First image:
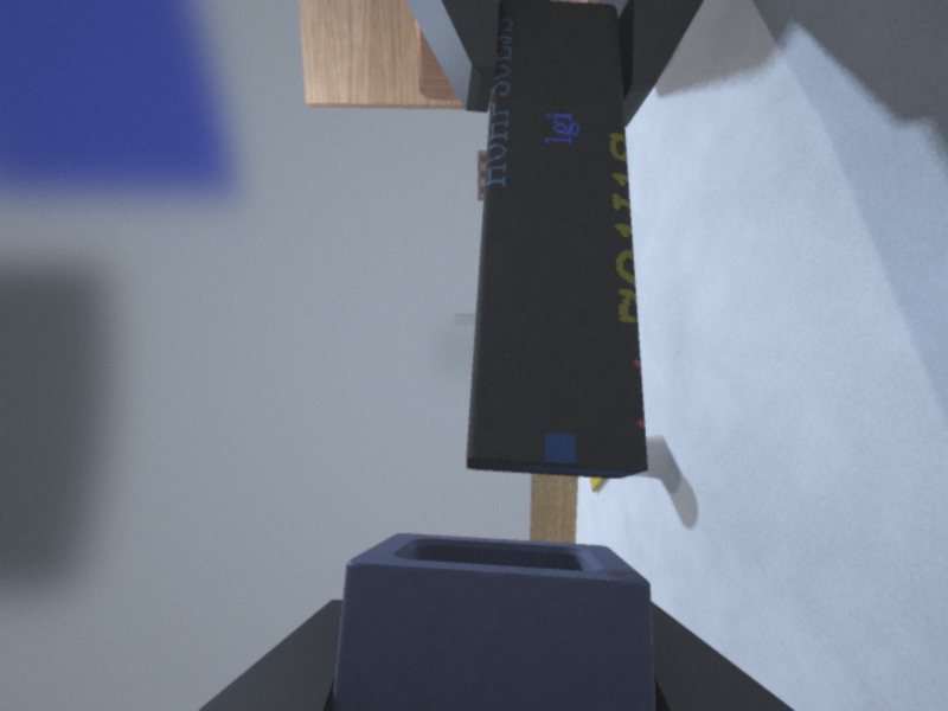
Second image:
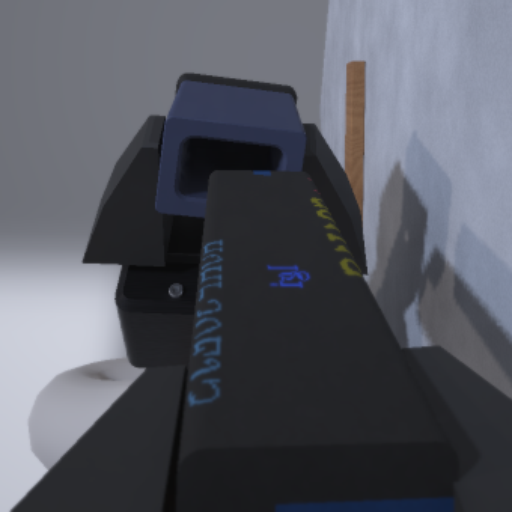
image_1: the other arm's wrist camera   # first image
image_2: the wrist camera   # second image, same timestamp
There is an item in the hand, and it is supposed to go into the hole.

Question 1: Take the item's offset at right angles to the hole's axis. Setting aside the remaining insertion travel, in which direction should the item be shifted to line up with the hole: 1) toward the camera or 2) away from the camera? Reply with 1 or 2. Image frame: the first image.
2
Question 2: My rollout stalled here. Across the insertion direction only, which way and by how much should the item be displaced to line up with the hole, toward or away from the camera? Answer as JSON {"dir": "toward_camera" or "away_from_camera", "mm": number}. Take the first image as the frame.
{"dir": "away_from_camera", "mm": 1.4}
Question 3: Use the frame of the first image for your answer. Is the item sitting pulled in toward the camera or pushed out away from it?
Pulled in toward the camera, 1.4 mm.
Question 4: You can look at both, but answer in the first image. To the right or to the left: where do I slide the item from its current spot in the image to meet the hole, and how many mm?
To the left, 8.3 mm
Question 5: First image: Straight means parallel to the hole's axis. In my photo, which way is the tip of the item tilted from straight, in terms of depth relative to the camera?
Toward the camera
